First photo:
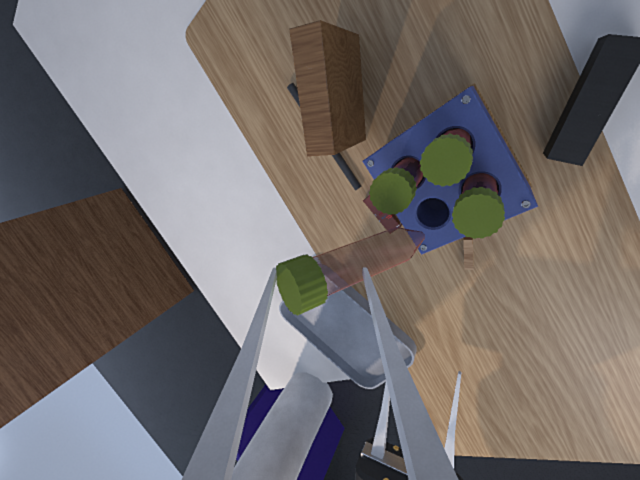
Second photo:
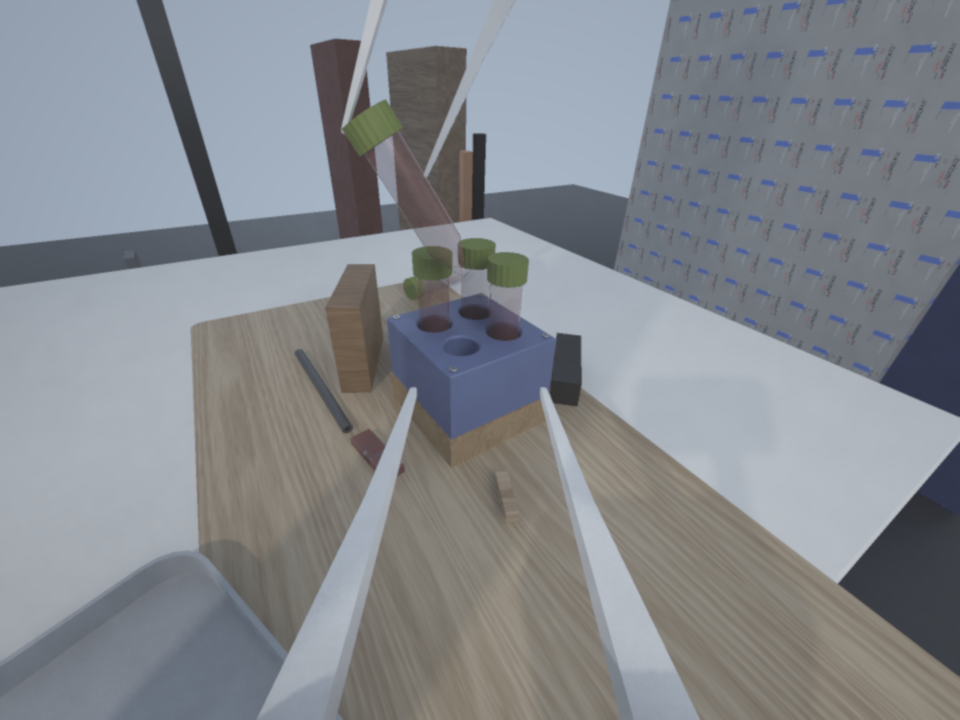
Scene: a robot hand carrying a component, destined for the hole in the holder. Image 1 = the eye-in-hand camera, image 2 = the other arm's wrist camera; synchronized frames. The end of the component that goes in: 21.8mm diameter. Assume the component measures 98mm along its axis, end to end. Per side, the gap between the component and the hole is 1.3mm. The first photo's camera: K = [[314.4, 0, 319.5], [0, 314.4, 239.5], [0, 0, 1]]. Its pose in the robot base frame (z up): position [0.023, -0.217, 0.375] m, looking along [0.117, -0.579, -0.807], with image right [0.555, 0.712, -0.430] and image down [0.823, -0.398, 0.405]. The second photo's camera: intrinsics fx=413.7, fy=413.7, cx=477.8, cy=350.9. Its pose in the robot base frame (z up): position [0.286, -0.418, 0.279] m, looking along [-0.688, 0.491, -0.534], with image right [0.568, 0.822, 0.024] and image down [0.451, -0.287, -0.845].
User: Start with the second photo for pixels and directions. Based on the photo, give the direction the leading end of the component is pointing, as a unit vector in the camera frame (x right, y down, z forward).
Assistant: [0.49, 0.74, 0.47]
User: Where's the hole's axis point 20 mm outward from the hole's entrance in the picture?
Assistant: (461, 319)
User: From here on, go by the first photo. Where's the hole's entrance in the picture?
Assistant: (432, 213)
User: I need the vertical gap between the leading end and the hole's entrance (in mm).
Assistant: 51.1
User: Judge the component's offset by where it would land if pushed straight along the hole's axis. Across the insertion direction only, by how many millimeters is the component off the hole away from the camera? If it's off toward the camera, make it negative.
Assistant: -3.1 mm
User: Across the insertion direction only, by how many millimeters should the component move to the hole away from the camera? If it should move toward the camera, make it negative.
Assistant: +3.1 mm
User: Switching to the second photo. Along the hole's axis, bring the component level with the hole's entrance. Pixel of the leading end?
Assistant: (461, 342)
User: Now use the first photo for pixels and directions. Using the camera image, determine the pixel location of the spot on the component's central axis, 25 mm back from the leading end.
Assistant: (393, 246)
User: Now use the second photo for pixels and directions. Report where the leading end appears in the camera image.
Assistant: (461, 272)
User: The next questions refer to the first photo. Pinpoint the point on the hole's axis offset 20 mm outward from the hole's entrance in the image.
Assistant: (428, 222)
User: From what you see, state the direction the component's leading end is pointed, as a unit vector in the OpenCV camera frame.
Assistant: [0.83, -0.28, 0.48]
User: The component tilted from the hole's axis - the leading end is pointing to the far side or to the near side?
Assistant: near side
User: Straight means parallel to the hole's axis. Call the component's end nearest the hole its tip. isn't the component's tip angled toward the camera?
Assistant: yes
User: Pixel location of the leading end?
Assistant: (421, 235)
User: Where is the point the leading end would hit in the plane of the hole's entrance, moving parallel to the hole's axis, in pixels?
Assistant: (432, 209)
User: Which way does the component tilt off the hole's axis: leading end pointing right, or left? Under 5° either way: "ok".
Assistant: right
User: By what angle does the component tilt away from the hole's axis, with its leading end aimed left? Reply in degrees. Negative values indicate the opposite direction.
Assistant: -30
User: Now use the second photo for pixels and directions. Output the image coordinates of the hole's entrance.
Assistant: (461, 345)
